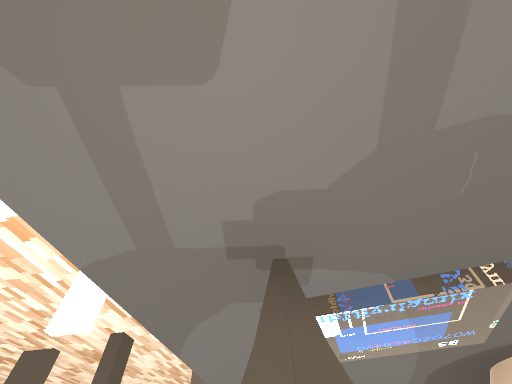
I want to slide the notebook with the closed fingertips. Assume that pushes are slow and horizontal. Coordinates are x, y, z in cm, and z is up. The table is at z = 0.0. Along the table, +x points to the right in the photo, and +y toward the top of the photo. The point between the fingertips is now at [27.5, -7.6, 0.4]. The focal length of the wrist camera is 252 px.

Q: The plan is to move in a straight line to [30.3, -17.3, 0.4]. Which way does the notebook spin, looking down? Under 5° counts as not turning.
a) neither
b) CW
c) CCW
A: c

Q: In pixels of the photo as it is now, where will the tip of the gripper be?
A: [310, 343]

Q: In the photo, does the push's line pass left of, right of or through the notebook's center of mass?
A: Left of it

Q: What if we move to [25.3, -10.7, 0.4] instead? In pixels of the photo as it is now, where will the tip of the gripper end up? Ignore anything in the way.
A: [233, 298]
